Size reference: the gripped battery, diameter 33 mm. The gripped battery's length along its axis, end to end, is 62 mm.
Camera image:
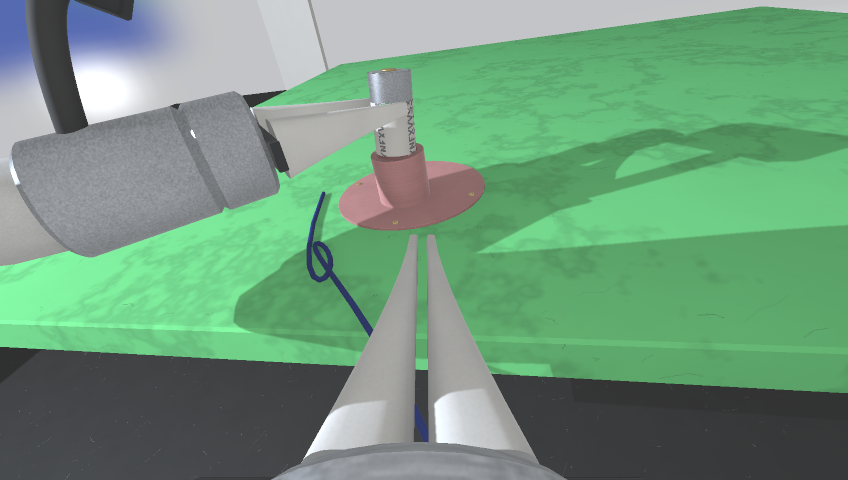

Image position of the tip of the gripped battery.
(396, 151)
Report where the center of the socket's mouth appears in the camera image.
(396, 151)
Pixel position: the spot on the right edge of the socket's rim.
(417, 147)
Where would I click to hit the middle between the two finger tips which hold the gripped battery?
(395, 104)
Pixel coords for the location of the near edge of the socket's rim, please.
(398, 158)
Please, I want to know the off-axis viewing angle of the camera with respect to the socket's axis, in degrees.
71
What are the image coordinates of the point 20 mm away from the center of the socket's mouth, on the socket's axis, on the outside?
(392, 127)
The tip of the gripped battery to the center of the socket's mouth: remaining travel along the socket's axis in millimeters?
1.8 mm
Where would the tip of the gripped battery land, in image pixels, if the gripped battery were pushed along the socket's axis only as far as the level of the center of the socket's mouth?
(396, 153)
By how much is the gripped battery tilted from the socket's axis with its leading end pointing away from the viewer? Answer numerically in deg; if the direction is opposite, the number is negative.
-3
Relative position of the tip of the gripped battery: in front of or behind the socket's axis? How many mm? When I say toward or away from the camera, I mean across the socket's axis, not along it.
Can't tell exactly from this view: probably between 10.0 mm in front and 1.0 mm behind. A closer look or another angle would help.
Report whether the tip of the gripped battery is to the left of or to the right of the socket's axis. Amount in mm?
0.5 mm left
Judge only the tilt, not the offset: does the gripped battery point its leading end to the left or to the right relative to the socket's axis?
left
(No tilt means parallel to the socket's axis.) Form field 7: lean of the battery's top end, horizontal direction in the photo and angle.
Right, 6°
